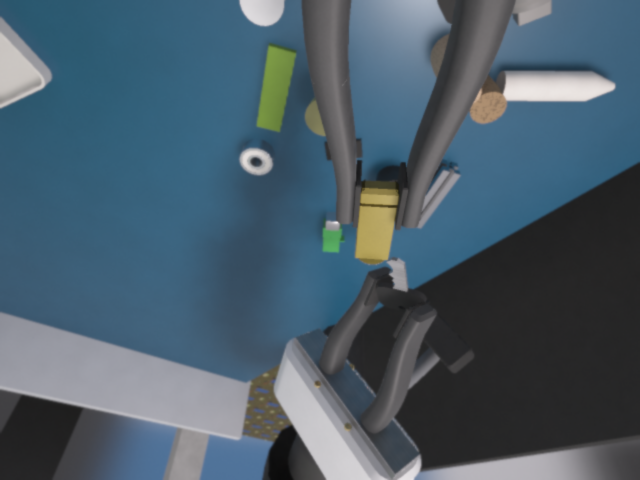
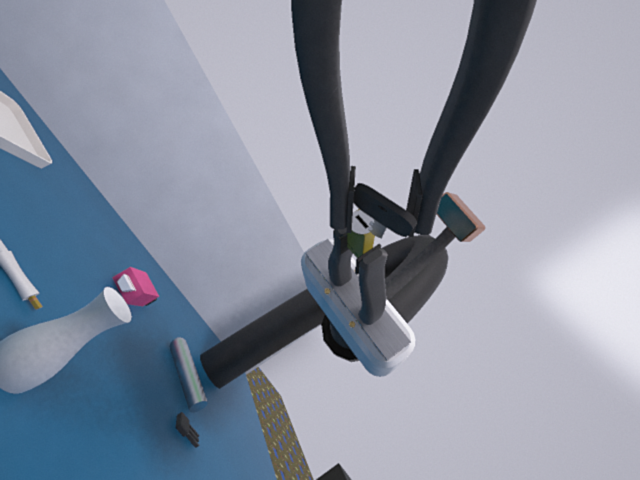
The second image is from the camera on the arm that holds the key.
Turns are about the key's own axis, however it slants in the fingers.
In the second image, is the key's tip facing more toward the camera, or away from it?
Away
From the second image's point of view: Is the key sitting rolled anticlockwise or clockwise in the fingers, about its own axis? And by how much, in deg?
Clockwise, 31 degrees
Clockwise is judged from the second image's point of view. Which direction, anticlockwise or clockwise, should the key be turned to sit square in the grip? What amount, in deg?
Anticlockwise, 31 degrees
